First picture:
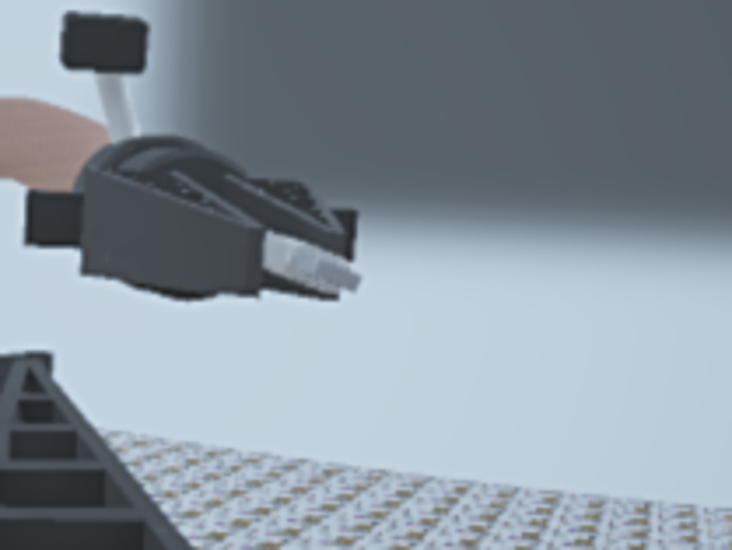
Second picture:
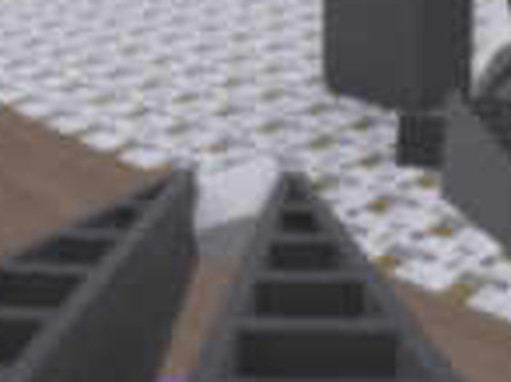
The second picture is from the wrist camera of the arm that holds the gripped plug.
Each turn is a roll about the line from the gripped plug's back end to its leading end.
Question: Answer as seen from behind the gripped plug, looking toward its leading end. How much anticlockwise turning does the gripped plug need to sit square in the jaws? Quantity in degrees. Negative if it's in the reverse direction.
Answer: -19
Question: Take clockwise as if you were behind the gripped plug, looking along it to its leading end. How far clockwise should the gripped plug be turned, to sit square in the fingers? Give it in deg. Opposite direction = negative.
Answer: 19
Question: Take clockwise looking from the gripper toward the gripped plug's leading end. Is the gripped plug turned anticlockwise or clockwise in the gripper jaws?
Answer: Anticlockwise
